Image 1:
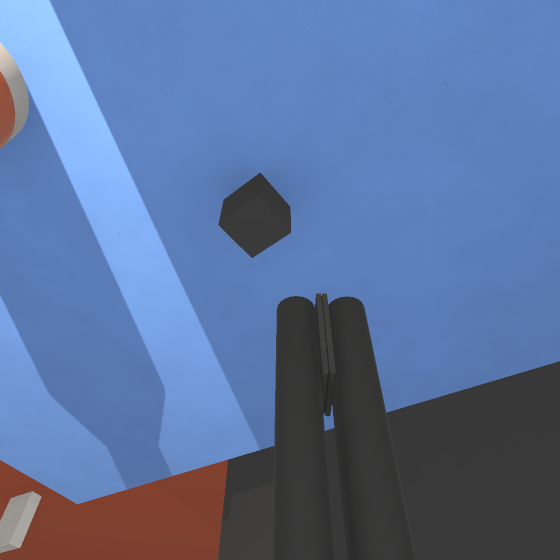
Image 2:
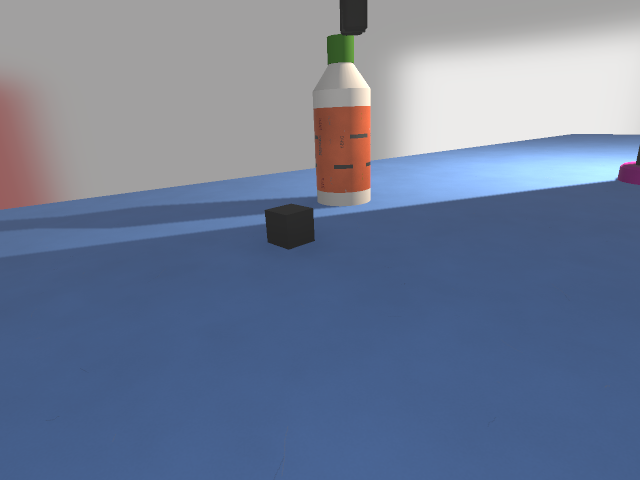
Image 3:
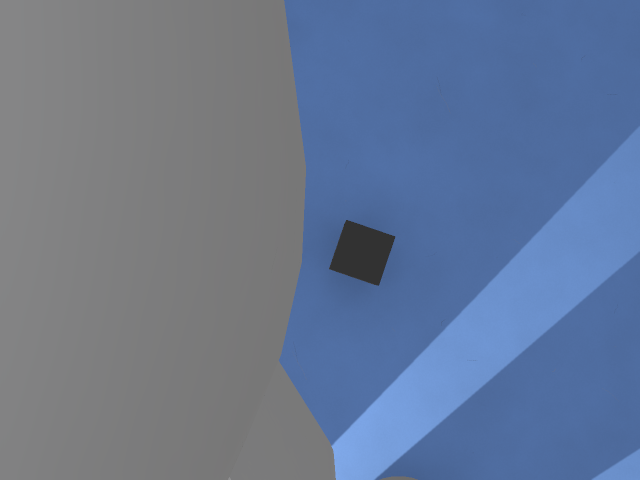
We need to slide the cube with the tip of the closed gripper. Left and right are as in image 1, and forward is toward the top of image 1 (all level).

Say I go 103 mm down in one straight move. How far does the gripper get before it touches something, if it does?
All the way
